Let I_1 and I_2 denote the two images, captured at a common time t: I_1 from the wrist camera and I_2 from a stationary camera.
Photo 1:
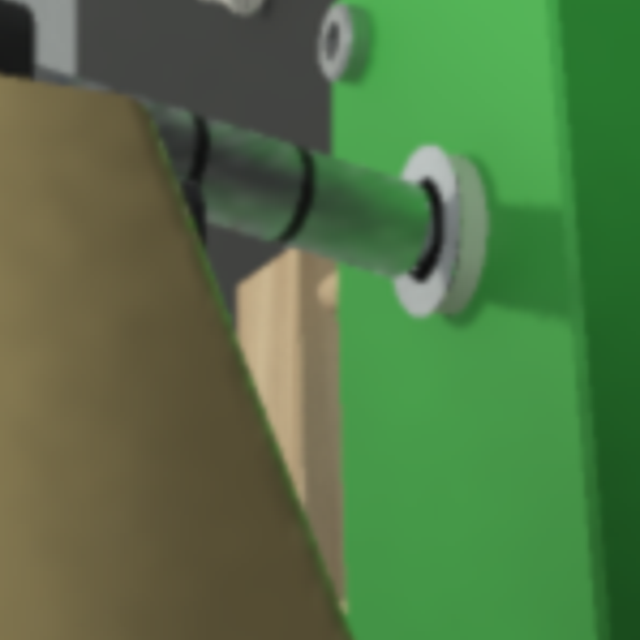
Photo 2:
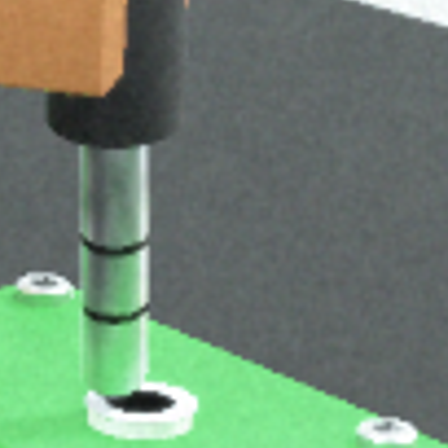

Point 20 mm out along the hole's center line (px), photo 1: [133, 187]
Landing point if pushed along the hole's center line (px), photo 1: [441, 238]
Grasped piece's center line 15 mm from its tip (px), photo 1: [207, 169]

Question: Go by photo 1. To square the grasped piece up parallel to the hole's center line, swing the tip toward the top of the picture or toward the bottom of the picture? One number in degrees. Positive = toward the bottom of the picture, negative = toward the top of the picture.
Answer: -8
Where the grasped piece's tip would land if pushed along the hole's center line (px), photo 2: [113, 403]
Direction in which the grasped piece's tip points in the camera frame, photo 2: [0.03, 0.81, 0.58]

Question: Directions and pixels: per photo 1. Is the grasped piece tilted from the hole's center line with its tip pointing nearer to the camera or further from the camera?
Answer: Further

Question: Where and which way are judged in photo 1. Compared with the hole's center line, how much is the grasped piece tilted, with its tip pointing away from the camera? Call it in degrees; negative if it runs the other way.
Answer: +6
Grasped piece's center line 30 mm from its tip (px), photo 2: [115, 116]

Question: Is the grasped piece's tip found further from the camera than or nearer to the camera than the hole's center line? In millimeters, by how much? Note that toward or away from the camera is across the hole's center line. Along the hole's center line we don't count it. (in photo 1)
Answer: Nearer, 2.9 mm

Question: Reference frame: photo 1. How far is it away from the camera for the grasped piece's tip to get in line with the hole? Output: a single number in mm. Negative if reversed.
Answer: +2.9
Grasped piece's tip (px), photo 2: [114, 387]
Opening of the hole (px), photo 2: [140, 402]
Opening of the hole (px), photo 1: [424, 230]
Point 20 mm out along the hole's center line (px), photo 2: [151, 211]
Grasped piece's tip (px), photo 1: [415, 234]
